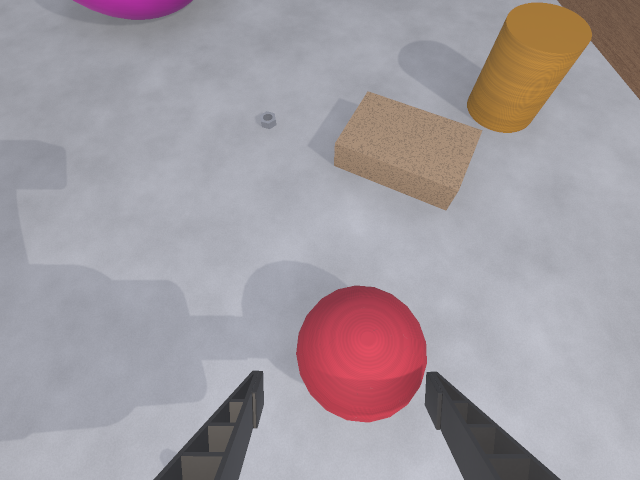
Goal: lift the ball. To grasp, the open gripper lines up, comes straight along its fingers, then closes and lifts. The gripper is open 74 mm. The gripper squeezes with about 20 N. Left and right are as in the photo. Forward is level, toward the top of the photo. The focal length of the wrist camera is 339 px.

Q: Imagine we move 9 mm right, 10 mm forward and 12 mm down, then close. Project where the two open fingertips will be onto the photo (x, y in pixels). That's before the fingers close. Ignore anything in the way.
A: [285, 366] and [433, 366]

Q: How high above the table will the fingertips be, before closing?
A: 40 mm

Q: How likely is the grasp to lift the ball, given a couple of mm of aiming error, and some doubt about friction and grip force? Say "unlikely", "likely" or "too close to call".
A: likely

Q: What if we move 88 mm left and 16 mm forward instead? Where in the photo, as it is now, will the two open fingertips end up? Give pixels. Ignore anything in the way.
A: [83, 351] and [236, 351]

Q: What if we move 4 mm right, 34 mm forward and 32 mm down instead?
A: [282, 327] and [408, 328]

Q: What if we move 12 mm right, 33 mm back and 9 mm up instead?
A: [283, 477] and [472, 478]

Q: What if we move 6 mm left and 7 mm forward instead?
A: [252, 371] and [410, 371]

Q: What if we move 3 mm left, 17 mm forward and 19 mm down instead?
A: [266, 355] and [406, 355]

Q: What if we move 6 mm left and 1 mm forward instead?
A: [250, 384] and [411, 385]
